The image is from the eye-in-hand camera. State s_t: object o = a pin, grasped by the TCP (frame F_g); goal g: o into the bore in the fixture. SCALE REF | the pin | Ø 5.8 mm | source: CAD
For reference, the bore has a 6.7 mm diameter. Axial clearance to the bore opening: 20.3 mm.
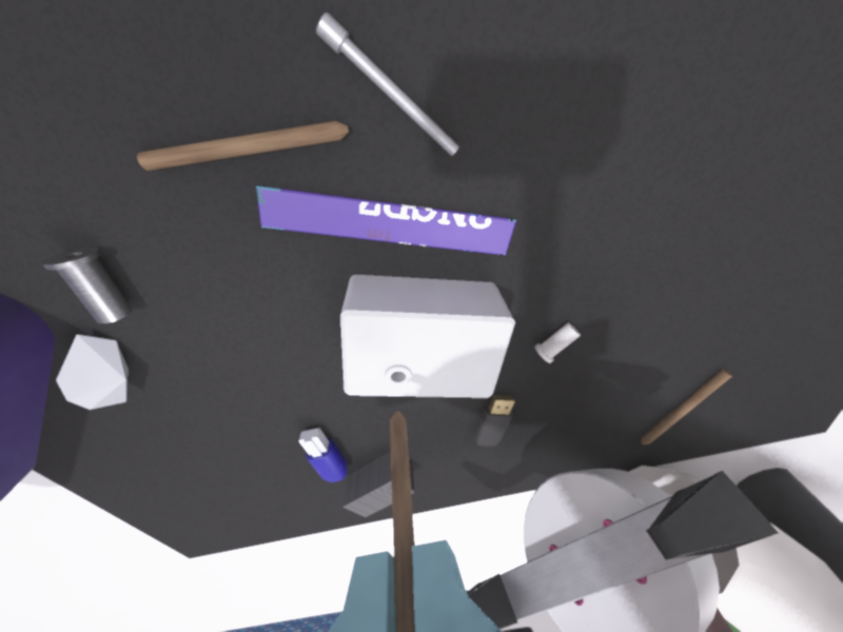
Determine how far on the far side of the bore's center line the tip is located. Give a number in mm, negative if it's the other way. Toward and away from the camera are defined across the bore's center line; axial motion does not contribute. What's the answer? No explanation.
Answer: -2
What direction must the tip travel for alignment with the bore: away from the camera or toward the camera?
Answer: away
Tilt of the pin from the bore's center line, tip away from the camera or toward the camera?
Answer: toward
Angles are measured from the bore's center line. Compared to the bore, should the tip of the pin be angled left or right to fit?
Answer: Right.
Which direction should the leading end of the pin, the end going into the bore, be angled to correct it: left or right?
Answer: right
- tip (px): (397, 412)
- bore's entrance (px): (398, 377)
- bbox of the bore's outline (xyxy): [390, 372, 406, 383]
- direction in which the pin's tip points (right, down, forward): [-0.10, -0.58, 0.81]
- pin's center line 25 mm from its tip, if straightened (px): (397, 477)
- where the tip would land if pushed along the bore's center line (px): (397, 374)
